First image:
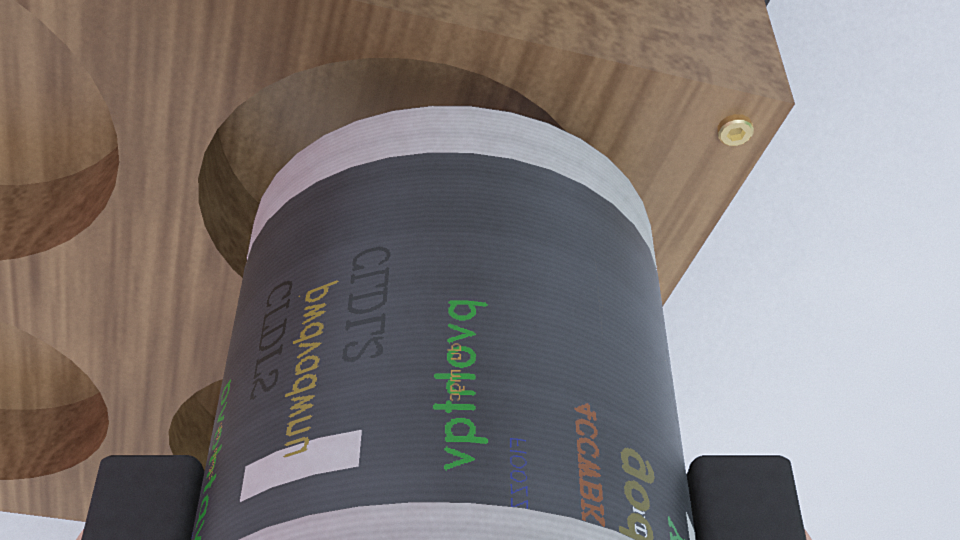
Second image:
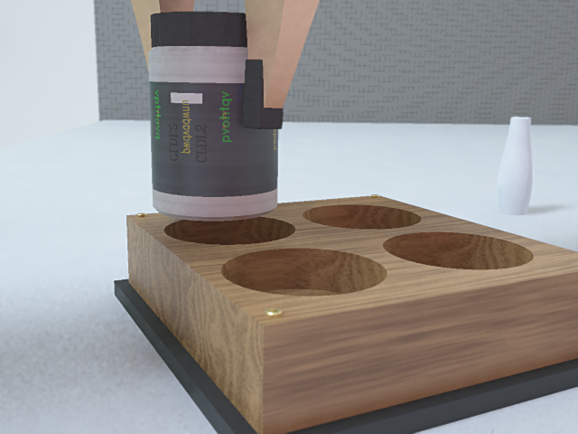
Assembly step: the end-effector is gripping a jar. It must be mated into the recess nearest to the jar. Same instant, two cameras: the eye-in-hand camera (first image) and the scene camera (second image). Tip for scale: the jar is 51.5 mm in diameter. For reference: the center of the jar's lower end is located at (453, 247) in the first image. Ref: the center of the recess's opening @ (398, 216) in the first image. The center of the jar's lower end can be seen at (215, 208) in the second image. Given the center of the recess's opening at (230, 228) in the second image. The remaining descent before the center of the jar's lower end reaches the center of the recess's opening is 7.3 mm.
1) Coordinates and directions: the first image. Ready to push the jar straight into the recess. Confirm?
No. Move the jar 7.6 mm to the left and 2.2 mm further from the camera. Then slide it straight in.

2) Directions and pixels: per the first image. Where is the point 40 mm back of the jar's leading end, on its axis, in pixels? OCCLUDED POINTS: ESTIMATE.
(446, 524)

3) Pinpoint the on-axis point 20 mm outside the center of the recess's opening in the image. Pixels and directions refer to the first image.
(389, 331)

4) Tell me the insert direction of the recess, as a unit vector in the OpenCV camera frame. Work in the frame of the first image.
[0.00, -0.75, 0.66]

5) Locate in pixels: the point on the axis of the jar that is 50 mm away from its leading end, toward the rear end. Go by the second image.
(214, 86)

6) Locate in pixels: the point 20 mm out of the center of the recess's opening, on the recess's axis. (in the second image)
(230, 180)

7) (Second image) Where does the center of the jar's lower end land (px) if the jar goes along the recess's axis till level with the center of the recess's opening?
(215, 225)

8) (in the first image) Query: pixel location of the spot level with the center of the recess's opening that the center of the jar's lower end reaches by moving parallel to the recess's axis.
(454, 207)

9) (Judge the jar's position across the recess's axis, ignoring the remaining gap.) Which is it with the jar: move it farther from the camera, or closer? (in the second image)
Move it closer to the camera, 5.2 mm.

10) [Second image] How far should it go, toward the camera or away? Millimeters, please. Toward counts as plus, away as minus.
+5.2 mm
